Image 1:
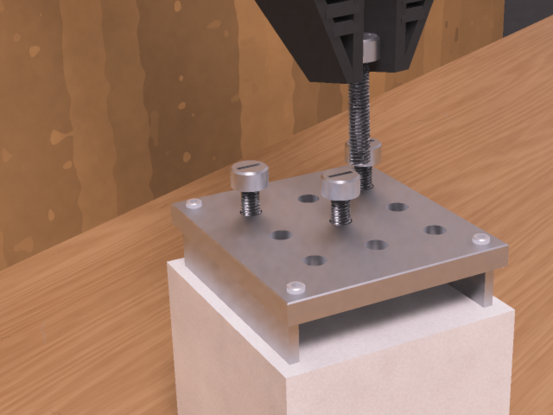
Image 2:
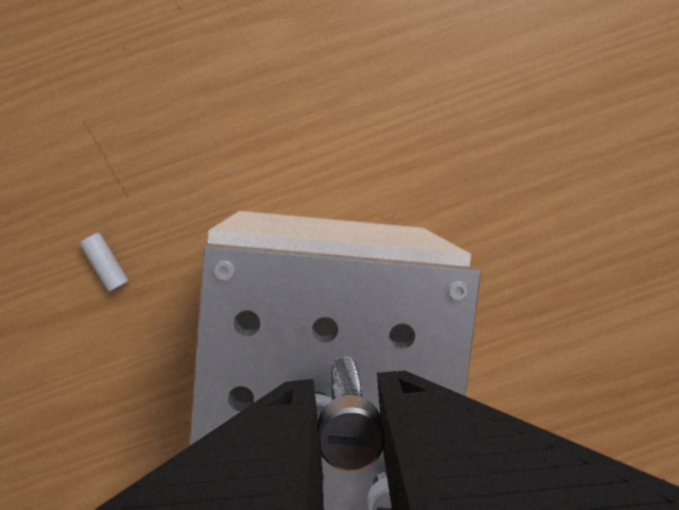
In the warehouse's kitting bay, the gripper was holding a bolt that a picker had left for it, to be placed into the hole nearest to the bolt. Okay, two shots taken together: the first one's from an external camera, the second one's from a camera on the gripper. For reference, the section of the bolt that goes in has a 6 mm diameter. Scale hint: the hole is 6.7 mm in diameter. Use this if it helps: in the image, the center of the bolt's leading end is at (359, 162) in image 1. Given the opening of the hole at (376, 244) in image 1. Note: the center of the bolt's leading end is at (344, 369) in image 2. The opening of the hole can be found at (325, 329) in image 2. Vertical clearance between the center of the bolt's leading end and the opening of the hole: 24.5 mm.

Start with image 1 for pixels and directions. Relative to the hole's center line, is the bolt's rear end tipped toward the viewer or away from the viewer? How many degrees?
3 degrees away

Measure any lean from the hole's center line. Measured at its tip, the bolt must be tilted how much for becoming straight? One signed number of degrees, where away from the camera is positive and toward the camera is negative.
+3°
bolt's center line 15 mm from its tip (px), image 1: (358, 109)
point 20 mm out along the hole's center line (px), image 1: (376, 178)
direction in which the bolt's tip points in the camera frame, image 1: [0.04, 0.94, 0.34]
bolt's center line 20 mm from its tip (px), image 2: (347, 405)
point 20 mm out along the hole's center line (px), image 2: (326, 351)
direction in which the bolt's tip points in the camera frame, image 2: [-0.02, -0.18, 0.98]
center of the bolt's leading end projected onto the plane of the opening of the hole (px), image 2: (339, 340)
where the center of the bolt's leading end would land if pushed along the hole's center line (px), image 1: (359, 244)
